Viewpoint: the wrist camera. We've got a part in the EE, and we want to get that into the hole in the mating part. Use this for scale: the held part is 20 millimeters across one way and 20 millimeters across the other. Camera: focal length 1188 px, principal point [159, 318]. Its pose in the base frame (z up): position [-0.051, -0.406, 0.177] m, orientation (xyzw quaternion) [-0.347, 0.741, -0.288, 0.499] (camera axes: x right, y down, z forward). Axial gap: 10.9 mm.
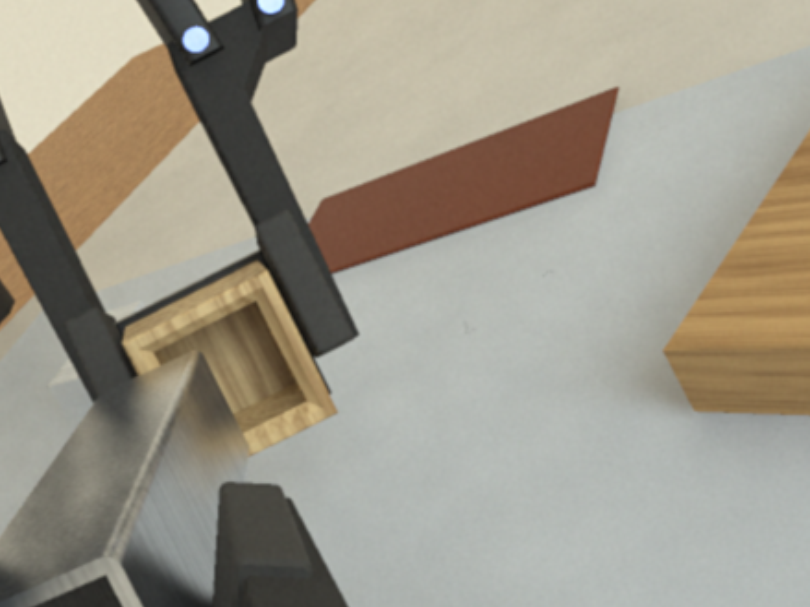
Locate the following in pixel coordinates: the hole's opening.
[231, 378]

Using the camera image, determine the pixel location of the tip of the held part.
[173, 424]

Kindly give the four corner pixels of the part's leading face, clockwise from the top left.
[94, 396], [199, 347], [252, 452], [147, 500]

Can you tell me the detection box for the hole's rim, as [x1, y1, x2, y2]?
[153, 301, 308, 455]

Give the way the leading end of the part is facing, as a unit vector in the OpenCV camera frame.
[0.11, -0.17, 0.98]

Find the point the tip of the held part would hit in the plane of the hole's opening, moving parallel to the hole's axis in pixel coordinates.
[172, 411]

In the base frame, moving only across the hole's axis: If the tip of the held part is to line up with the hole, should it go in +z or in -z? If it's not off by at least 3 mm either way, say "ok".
ok

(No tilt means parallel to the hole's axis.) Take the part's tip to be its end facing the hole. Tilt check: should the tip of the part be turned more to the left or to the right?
left

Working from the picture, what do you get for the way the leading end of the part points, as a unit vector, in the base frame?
[0.93, -0.27, -0.26]

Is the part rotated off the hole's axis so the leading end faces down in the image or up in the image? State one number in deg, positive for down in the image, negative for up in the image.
-2.1

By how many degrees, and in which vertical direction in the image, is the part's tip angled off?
2.1° up

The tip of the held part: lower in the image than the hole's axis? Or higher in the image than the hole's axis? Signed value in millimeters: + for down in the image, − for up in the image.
5.8

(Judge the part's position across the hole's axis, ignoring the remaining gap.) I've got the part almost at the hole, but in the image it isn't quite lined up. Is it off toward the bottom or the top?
bottom

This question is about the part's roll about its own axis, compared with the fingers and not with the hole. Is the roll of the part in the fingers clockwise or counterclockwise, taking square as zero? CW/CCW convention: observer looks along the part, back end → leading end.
Counterclockwise

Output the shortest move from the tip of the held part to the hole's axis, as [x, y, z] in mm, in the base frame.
[-2.1, -11.7, -0.9]

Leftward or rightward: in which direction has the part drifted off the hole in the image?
Leftward

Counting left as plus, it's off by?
10.4 mm
